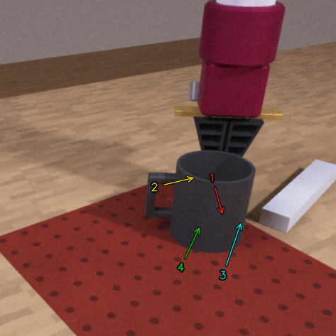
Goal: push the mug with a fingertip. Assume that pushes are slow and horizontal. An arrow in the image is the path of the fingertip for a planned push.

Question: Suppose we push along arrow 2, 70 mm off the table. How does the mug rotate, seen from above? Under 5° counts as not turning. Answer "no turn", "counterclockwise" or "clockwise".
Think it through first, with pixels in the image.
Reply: The push goes from [163, 184] to [193, 178].
In the image, it goes mostly right.
The center of mass is at [203, 205]. Projected to the push's height, it's at [208, 174].
The push's line passes through the center of mass.
Pushing right, through the center of mass, slides it with almost no turn.
Answer: no turn
